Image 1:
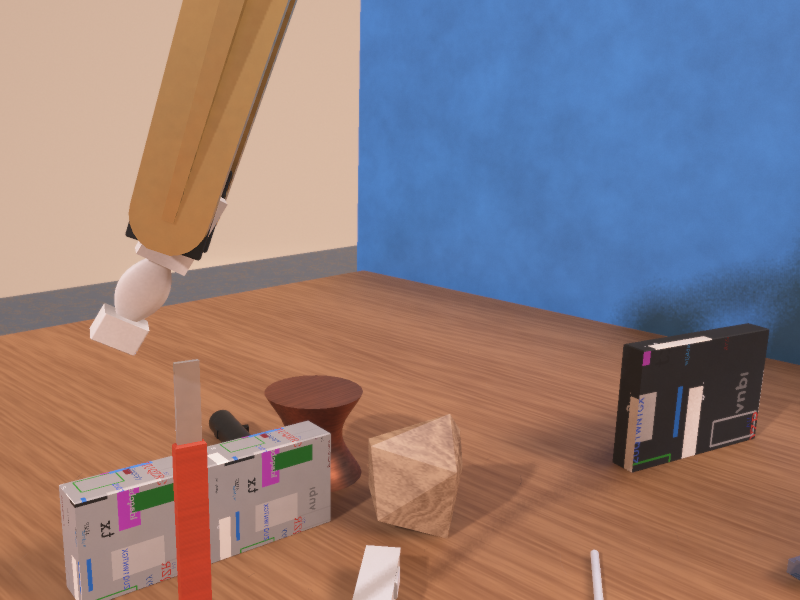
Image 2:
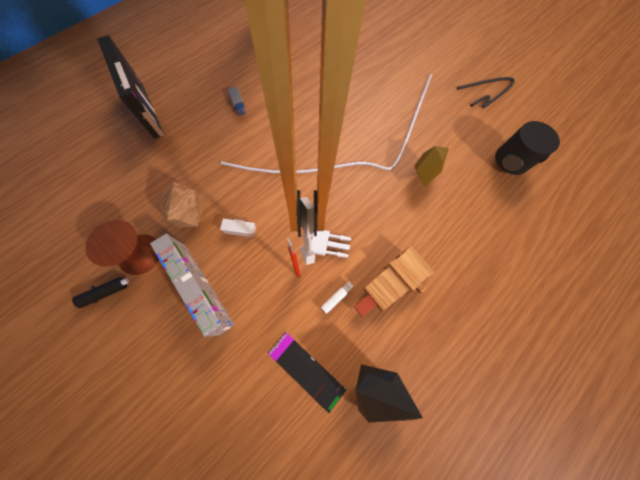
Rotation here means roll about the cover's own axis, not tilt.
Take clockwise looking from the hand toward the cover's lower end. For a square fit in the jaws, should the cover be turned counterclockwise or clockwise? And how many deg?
20° clockwise

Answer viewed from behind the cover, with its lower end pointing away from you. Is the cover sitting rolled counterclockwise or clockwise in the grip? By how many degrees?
20° counterclockwise

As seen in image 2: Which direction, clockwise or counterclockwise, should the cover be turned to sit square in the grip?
Clockwise

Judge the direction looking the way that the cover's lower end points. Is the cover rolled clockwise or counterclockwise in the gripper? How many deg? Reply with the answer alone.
20° counterclockwise
